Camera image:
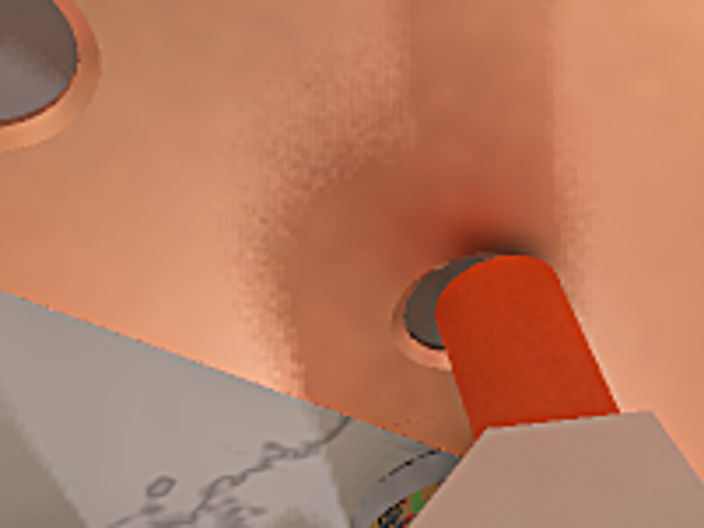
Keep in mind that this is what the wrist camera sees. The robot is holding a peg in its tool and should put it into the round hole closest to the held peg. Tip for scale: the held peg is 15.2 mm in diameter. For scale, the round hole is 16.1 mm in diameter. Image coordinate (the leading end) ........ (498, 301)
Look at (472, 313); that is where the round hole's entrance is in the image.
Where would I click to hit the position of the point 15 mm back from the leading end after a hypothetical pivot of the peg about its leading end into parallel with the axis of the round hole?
(533, 399)
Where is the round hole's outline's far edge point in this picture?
(487, 353)
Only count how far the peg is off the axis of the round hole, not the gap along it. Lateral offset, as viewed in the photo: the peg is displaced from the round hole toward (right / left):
Right
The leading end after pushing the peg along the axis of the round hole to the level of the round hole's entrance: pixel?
(494, 292)
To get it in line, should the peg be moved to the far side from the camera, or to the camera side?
To the far side from the camera, 2 mm.
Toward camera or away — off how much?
2 mm toward the camera.
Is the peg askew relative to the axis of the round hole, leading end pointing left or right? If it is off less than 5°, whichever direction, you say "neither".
neither
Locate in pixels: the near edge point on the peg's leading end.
(484, 260)
